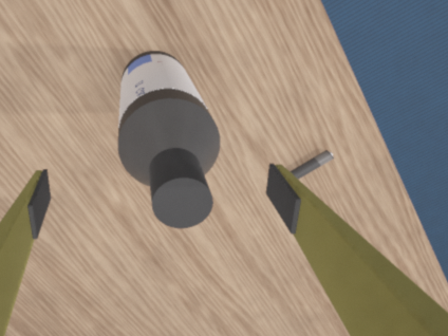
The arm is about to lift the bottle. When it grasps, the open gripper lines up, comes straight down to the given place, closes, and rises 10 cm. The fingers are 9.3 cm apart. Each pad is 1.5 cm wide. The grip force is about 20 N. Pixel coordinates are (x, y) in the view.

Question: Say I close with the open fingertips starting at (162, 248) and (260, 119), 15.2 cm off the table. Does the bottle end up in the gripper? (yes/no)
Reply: no
